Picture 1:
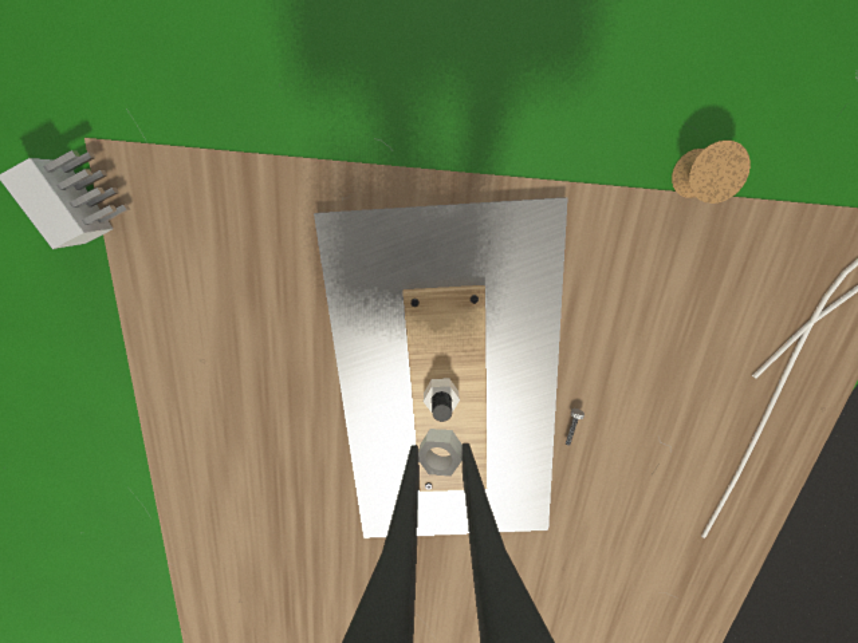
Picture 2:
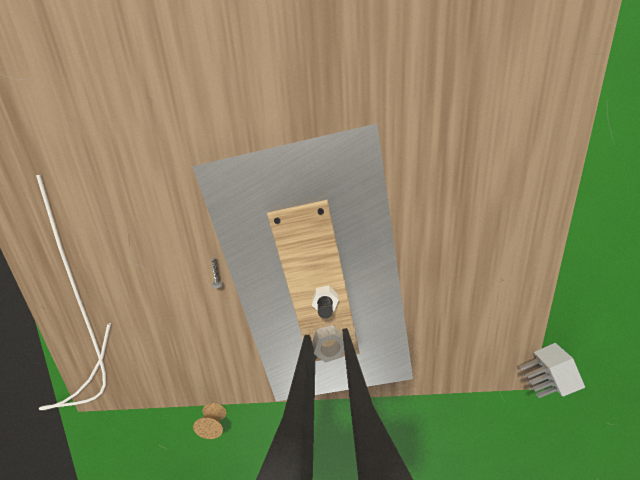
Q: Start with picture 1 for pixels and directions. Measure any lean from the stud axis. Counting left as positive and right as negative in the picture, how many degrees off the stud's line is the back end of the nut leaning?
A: 10°
